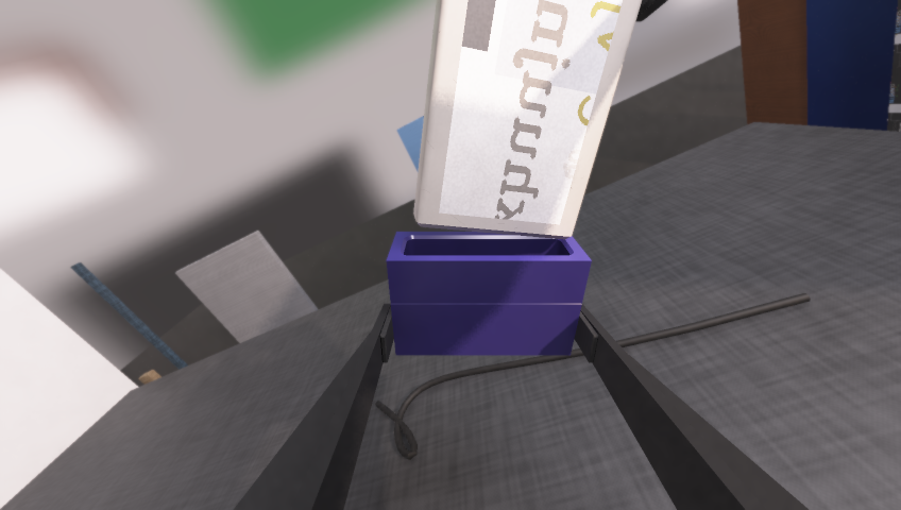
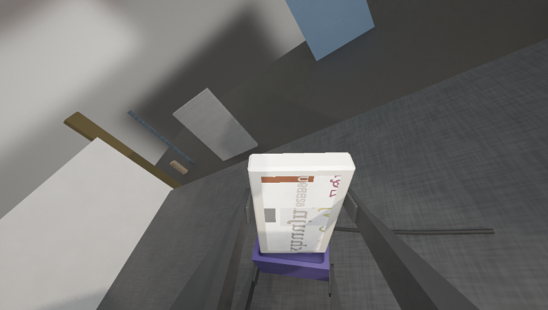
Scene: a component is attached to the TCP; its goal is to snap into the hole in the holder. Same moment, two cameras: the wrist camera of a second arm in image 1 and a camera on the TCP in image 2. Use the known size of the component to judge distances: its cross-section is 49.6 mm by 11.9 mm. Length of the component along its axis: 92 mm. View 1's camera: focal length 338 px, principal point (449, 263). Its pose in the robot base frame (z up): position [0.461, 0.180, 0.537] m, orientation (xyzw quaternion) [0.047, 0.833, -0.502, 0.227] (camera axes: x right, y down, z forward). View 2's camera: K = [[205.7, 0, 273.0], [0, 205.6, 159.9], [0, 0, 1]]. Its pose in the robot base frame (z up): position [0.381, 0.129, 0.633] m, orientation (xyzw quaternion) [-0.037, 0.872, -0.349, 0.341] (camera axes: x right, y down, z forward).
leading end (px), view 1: (492, 228)
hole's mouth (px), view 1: (485, 244)
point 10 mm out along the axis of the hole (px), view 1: (487, 214)
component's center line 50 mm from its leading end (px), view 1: (529, 44)
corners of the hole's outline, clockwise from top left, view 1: (407, 236), (559, 236), (572, 254), (402, 254)
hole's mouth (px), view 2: (290, 249)
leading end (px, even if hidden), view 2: (292, 245)
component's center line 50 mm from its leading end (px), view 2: (295, 209)
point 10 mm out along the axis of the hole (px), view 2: (288, 245)
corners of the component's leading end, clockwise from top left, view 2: (262, 240), (321, 239), (323, 251), (262, 251)
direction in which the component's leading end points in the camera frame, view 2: [0.02, 0.73, 0.69]
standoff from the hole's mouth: 4.7 mm
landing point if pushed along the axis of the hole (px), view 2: (293, 247)
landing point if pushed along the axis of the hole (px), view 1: (491, 242)
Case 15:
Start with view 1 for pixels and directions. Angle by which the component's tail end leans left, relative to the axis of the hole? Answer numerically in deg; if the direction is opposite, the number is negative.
-8
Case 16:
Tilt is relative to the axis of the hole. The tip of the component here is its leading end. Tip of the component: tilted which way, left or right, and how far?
8° to the left
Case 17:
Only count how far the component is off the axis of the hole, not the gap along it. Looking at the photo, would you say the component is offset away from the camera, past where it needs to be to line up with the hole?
Yes
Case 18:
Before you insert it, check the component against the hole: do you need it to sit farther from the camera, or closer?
Closer
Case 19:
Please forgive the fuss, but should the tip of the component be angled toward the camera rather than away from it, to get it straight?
No
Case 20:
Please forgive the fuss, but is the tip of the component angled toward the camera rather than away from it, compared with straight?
Yes
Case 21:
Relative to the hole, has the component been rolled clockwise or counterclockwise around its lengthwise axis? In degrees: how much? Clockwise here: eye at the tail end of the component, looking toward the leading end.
counterclockwise, 10 degrees
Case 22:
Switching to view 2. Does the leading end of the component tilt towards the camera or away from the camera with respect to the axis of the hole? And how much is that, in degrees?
towards, 2 degrees
